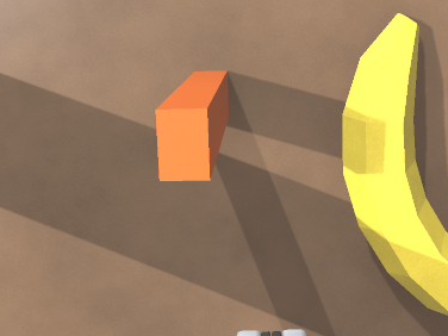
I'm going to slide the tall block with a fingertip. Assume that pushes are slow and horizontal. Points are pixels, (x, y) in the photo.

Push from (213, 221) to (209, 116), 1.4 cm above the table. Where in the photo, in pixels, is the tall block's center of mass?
(200, 114)

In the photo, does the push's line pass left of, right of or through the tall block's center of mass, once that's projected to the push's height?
Through it

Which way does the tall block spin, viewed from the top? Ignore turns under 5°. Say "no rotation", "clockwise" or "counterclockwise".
no rotation
